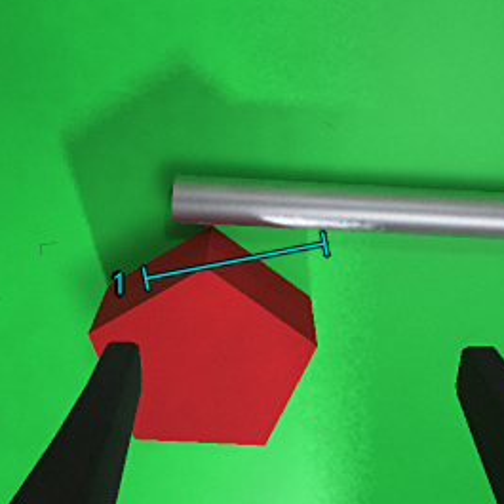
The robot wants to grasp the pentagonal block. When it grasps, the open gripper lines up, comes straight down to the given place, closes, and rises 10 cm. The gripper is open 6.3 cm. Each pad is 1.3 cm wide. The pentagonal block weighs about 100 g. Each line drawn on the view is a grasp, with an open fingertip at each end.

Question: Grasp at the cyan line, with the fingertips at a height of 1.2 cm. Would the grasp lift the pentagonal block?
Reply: No.
